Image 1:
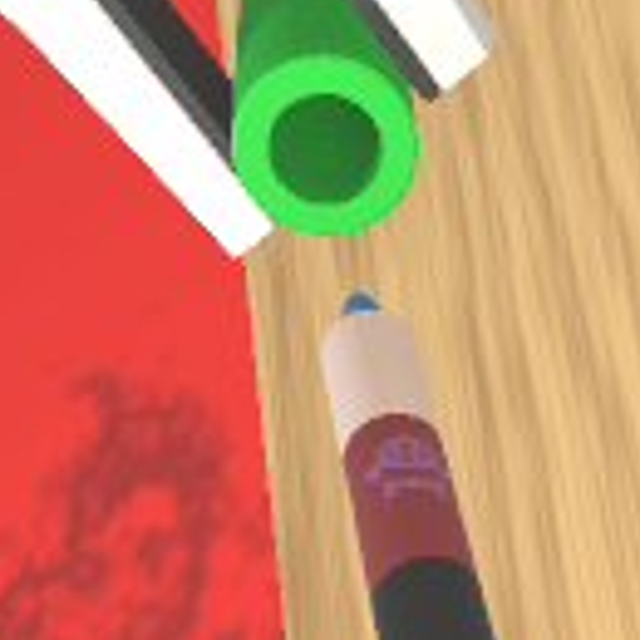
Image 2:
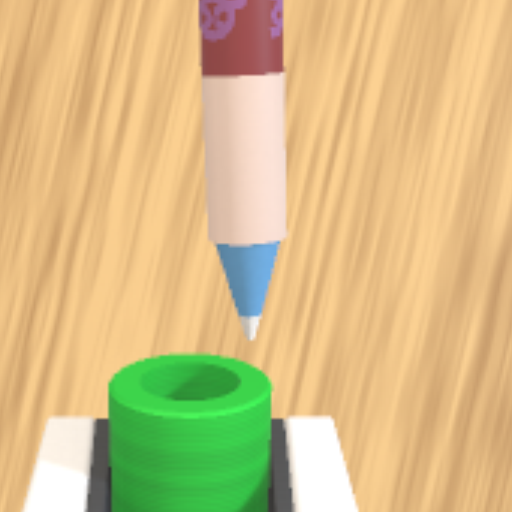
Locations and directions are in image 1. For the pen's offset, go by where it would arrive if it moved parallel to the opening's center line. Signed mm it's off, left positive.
-1.9 mm

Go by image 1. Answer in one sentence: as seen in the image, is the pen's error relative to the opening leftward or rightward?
Its error is rightward.

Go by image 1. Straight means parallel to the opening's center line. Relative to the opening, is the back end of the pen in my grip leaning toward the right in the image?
Yes

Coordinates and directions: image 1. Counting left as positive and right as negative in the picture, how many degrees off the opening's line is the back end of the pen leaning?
-5°

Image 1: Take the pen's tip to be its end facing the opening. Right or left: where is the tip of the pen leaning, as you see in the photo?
left

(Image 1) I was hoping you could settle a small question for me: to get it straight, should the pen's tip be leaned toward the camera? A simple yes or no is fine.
No

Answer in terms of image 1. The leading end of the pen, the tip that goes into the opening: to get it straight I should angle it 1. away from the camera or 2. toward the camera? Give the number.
1

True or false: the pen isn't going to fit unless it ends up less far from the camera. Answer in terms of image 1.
True

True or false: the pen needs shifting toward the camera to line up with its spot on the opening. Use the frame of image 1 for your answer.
True

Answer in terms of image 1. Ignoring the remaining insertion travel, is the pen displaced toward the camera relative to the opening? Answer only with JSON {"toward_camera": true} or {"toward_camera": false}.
{"toward_camera": false}
